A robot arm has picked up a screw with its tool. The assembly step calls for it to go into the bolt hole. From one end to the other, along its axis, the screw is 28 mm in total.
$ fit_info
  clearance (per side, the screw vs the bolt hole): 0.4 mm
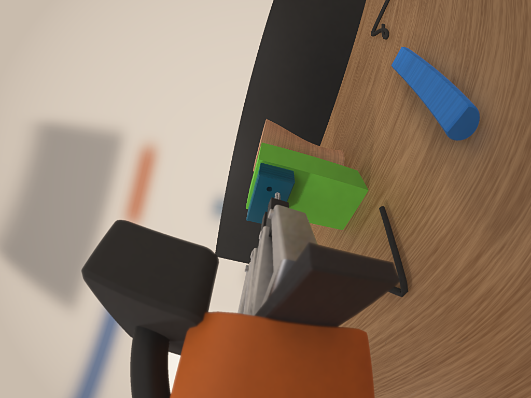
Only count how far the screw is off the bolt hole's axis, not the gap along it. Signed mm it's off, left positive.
-6.5 mm
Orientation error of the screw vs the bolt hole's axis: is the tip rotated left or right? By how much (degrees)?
Hard to tell from this view: probably between 4 degrees left and 37 degrees right. I'd look again from closer, or from another side.
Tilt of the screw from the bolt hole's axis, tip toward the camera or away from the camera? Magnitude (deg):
Can't tell exactly from this view: probably between 24 degrees toward and 26 degrees away. A closer look or another angle would help.
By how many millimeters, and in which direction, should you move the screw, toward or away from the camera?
7.3 mm away from the camera
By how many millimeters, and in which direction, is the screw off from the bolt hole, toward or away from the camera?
7.3 mm toward the camera
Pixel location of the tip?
(277, 194)
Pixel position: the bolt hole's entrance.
(269, 189)
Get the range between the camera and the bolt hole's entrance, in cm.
17.3 cm
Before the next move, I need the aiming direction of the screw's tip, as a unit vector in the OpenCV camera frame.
[0.08, -0.59, 0.80]
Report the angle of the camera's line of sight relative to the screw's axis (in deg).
35
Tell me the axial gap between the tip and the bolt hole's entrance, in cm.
1.68
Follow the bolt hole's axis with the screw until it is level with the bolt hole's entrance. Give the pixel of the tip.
(277, 181)
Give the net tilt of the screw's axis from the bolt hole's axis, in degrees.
2
